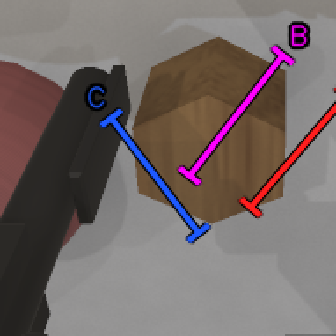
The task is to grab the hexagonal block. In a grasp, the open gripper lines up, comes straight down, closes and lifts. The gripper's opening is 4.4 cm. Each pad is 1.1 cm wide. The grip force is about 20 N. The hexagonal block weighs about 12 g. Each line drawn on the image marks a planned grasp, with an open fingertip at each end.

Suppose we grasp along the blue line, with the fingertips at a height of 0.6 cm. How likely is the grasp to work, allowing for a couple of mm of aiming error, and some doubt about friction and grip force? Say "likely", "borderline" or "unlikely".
unlikely
